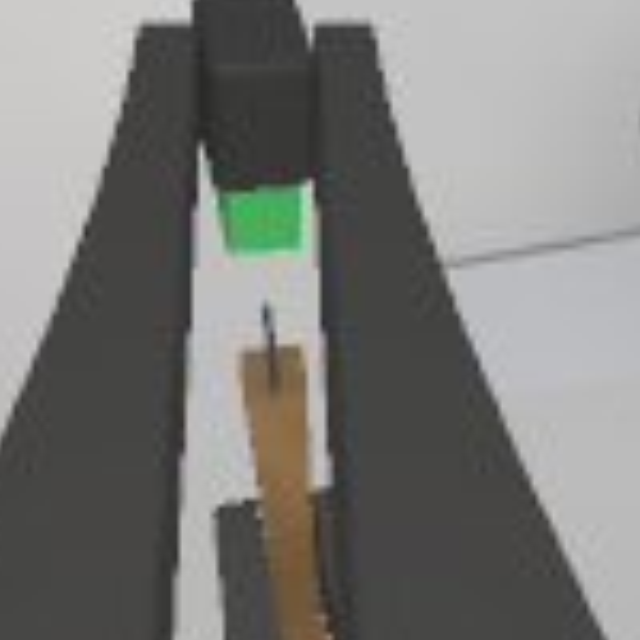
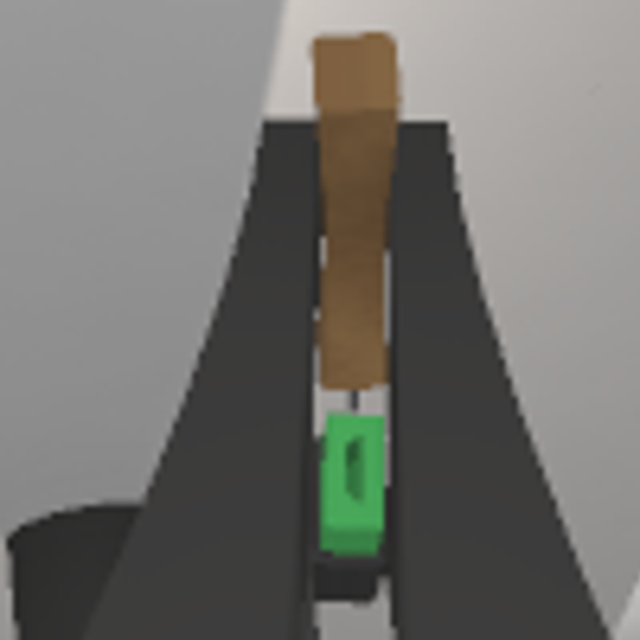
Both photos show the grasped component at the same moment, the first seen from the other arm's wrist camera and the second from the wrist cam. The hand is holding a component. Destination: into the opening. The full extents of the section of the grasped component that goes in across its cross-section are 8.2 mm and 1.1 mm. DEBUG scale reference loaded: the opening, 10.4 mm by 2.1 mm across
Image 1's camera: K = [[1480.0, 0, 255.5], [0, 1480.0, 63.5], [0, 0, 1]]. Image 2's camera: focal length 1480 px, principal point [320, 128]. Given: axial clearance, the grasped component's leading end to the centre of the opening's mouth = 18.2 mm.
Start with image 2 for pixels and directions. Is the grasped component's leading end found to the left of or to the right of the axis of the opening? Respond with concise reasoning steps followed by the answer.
Tip at [351, 386], opening at [354, 468]
Gap along the axis ≈ 18.2 mm
Pushed straight in, it lands at [340, 451]
Its miss has a component of 16.6 px left
Scale that way ≈ 7.47 px/mm
Offset = 16.6 / 7.47 = 2.2 mm
=> Left
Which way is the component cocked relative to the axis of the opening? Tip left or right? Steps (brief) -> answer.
Tip at [351, 386]
50 mm back along its center line: [354, 140]
If it were straight, that would be at [391, 142]
The difference has a component of 36.7 px left
At about 10.16 px/mm, that's 36.7 / 10.16 = 3.6 mm
Its back end leans asin(3.6 / 50) = 4° that way, so its tip points right
=> Right
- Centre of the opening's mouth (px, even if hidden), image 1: [253, 210]
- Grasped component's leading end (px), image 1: [268, 322]
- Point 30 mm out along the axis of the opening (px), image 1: [256, 412]
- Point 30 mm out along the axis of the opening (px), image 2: [375, 357]
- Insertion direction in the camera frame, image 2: [-0.06, 0.62, 0.78]
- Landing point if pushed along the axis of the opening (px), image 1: [267, 197]
